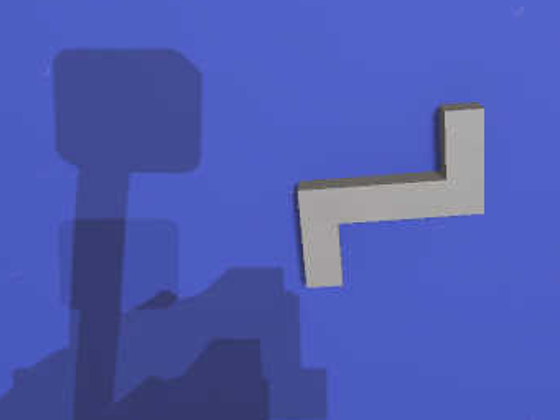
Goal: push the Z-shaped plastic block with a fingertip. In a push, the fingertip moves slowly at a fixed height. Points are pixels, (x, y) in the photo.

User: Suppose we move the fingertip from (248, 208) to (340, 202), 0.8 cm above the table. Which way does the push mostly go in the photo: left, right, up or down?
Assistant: right

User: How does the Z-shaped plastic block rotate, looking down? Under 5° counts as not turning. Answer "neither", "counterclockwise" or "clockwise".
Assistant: neither
